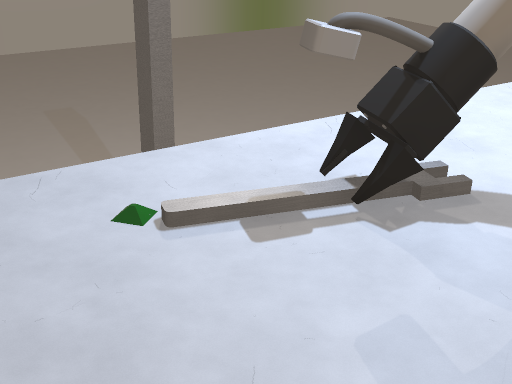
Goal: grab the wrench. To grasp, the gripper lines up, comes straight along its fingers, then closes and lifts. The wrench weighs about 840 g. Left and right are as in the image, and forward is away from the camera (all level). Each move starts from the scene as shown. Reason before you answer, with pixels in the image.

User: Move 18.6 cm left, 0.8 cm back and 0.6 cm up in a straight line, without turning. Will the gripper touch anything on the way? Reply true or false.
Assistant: Path of the gripper's tip: (337, 187) to (130, 180)
Height above the table: 1.0 cm to 1.6 cm
After 5.1 cm, a finger hits the wrench at (300, 195).
Answer: true

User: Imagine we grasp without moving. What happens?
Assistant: Open fingertips: (323, 174) and (352, 200)
Their height above the table: 1.0 cm
Way in: clear.
The fingers overlap it by 0.8 cm from their tips.
Width at the pads: 2.3 cm
Once gripped, the pads press on it head-on.
Weight: about 840 g
Center of mass: (333, 192)
The pads can hold that.
Answer: It's held firmly, and lifts cleanly.

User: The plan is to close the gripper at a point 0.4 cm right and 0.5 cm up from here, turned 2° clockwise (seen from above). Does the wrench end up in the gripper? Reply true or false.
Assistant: Open fingertips: (329, 169) and (356, 195)
Their height above the table: 1.5 cm
Way in: clear.
The fingers overlap it by 0.1 cm from their tips.
They meet a corner or a slope.
That's too steep for friction to hold.
Answer: false

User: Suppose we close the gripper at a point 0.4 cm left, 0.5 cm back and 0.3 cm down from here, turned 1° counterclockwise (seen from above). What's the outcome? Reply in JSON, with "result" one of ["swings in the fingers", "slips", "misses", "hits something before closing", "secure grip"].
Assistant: Open fingertips: (318, 179) and (348, 205)
Their height above the table: 0.7 cm
Way in: clear.
The fingers overlap it by 1.2 cm from their tips.
Width at the pads: 2.3 cm
Once gripped, the pads press on it head-on.
Weight: about 840 g
Center of mass: (333, 192)
The pads can hold that.
Answer: {"result": "secure grip"}

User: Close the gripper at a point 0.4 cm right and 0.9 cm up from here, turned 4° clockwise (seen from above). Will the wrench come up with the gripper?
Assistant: Open fingertips: (330, 166) and (355, 191)
Their height above the table: 1.9 cm
Way in: clear.
Between the pads: nothing. They close 0.4 cm to the side of it.
Answer: No
